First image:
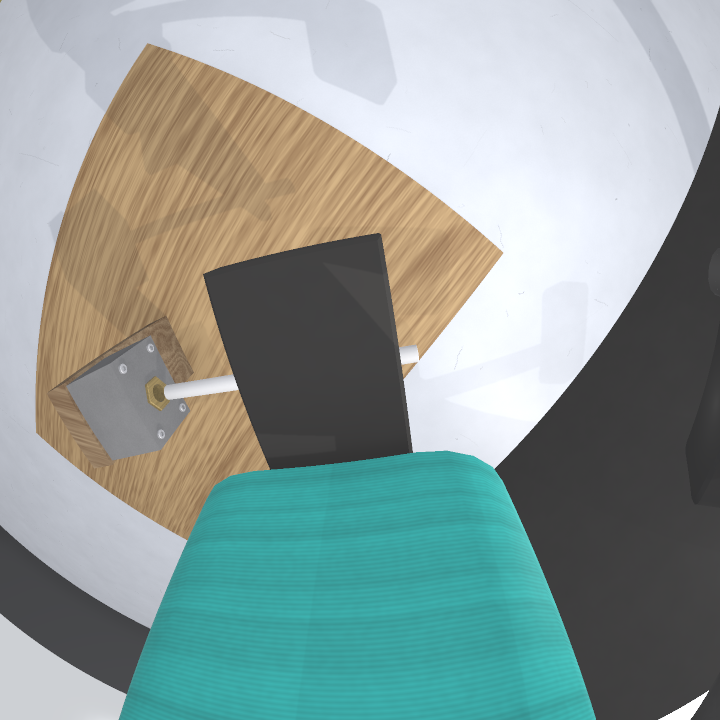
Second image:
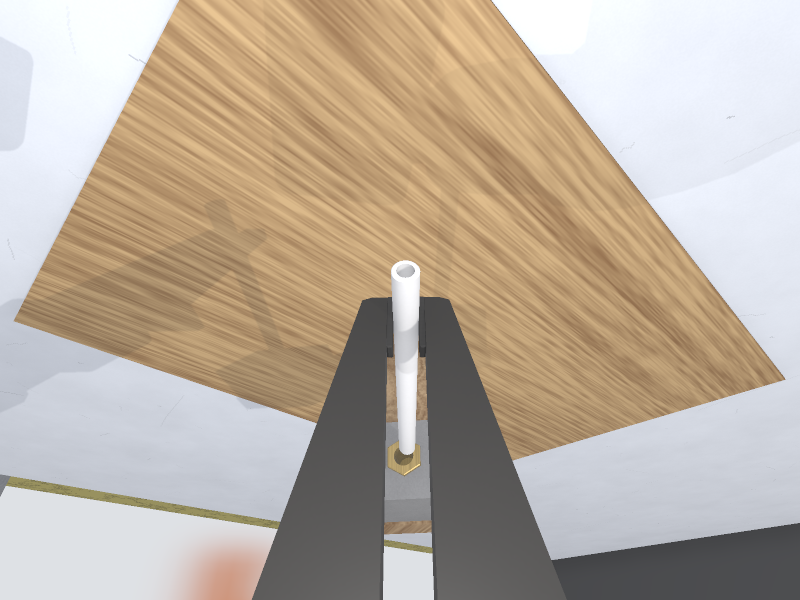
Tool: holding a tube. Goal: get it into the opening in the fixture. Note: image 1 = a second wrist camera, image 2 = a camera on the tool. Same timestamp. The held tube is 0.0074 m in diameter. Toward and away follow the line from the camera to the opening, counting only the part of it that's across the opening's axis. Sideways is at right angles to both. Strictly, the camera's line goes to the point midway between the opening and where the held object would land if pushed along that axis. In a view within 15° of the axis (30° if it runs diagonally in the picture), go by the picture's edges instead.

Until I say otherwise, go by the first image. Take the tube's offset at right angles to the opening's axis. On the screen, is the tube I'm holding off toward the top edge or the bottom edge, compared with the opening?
bottom
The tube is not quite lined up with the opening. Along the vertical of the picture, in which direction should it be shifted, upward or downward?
Upward
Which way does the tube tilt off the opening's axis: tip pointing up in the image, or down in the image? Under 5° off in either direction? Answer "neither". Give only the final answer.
Up
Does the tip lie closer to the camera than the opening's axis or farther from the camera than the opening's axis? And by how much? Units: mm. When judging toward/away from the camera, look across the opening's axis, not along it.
Farther, 3.4 mm
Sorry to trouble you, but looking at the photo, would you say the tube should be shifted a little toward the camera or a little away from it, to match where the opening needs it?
toward
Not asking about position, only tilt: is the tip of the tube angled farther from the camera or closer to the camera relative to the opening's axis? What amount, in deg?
Closer, 3°
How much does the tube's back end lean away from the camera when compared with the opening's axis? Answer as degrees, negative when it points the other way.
+3
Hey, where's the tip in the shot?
(168, 392)
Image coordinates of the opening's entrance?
(159, 392)
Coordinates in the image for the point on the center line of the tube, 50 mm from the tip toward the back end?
(255, 379)
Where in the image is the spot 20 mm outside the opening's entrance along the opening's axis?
(187, 382)
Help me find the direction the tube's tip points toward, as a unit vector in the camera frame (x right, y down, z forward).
[-0.98, 0.16, 0.07]
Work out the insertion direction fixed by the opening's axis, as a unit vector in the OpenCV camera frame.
[-0.95, 0.29, 0.12]
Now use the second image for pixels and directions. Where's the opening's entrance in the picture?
(403, 455)
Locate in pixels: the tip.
(407, 446)
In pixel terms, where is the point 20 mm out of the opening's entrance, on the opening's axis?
(396, 439)
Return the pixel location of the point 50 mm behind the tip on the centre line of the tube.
(406, 398)
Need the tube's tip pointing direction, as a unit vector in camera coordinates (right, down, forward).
[0.02, 0.62, 0.79]
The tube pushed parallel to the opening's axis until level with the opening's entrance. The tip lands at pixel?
(408, 449)
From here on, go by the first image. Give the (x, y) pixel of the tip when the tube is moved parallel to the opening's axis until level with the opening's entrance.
(163, 393)
